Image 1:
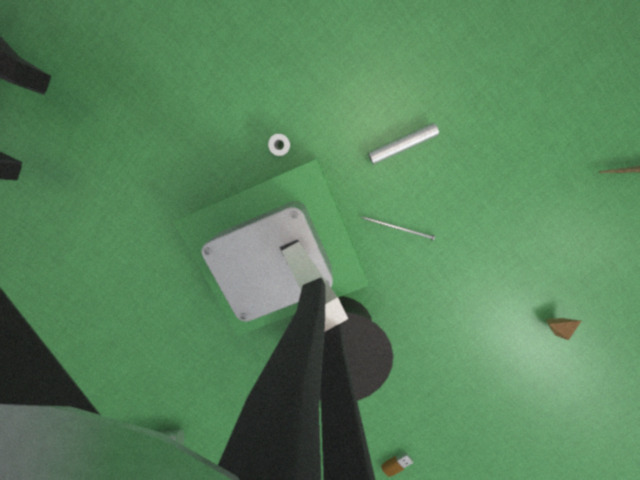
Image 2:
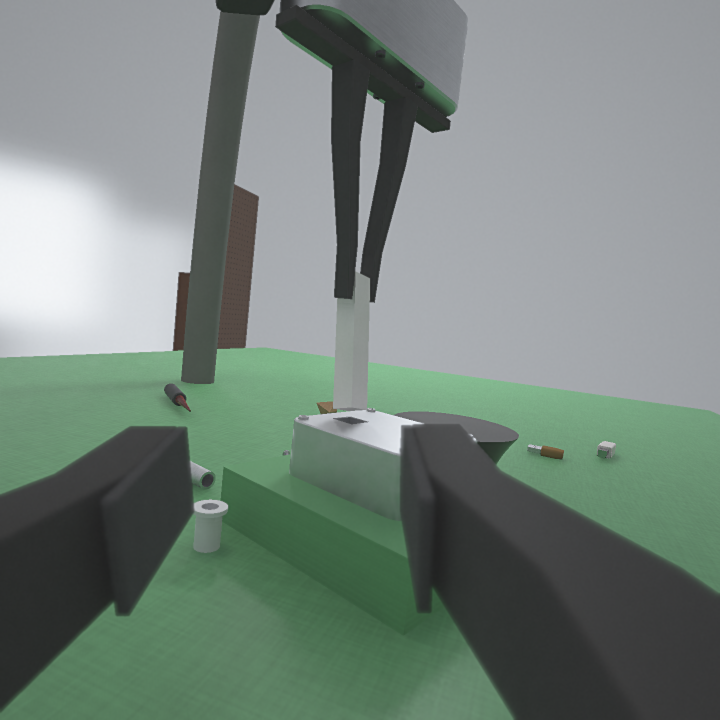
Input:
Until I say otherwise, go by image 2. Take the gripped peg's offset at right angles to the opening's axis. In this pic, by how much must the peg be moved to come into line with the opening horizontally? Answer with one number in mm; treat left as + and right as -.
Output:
-1 mm
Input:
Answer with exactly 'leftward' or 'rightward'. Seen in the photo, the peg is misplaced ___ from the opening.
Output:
leftward
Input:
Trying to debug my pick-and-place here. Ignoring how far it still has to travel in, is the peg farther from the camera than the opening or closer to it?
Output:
Farther
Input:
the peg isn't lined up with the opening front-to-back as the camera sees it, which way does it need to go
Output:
forward, toward the camera
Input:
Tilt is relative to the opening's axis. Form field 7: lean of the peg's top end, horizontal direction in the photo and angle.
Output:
Left, 4°
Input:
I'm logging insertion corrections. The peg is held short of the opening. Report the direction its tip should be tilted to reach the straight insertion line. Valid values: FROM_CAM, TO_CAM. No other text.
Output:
FROM_CAM
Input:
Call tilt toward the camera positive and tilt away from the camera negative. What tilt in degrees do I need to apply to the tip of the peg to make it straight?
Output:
-17°
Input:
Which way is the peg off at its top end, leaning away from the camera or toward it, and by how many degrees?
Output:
Away from the camera, 17°
